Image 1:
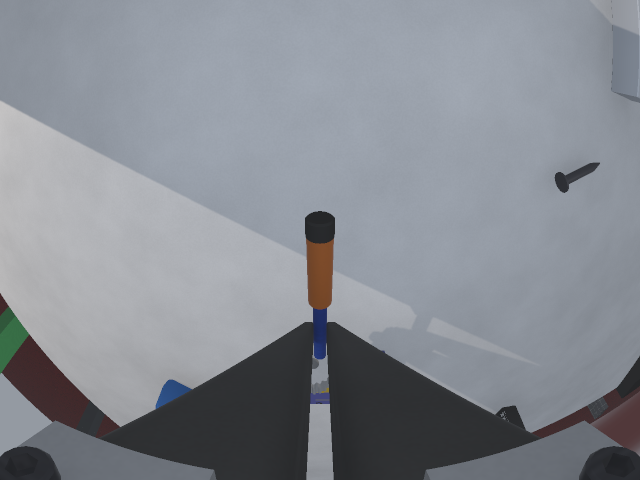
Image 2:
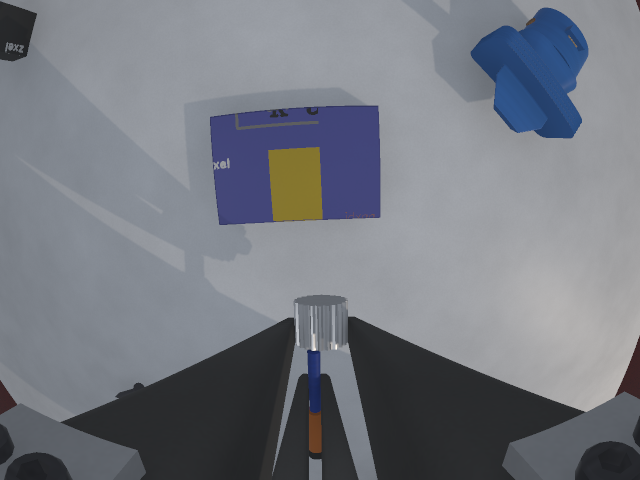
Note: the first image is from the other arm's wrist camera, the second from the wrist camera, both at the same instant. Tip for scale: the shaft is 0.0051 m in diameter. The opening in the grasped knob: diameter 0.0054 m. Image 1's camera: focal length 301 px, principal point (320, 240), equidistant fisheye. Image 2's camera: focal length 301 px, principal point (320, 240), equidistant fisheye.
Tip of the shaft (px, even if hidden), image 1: (320, 355)
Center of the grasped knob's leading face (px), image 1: (312, 363)
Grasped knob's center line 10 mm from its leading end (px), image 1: (313, 371)
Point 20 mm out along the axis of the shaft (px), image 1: (320, 378)
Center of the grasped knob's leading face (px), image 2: (321, 341)
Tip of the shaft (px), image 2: (313, 349)
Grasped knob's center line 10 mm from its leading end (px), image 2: (321, 316)
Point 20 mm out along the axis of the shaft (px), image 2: (312, 302)
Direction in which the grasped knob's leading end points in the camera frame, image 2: [0.02, 1.00, 0.02]
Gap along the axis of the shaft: 4 mm
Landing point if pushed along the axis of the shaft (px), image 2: (321, 350)
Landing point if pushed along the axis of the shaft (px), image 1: (312, 358)

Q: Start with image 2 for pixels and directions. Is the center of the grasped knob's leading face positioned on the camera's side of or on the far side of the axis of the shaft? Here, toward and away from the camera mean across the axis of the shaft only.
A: Camera's side

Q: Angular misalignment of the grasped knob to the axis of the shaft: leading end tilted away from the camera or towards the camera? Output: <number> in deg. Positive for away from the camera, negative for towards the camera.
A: -11.4

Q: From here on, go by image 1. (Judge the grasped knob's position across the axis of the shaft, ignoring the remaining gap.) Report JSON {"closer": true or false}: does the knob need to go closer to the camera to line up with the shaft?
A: {"closer": false}

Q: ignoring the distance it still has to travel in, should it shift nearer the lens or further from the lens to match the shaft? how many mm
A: further from the lens, 1 mm
